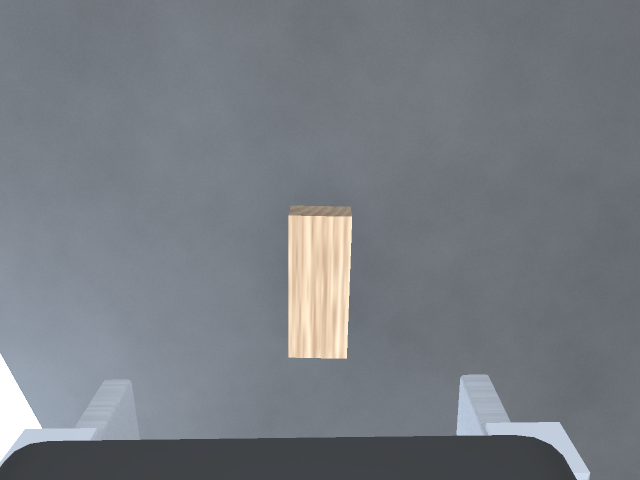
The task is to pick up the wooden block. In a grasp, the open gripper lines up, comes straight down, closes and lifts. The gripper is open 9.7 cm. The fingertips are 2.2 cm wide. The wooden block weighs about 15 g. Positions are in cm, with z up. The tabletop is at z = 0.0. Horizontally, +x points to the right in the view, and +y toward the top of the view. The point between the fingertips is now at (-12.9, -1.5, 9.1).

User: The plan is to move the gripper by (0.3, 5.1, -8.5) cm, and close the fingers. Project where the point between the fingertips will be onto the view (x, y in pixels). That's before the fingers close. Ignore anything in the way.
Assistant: (311, 177)

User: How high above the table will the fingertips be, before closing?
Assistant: 0.6 cm

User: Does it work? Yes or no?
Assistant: No
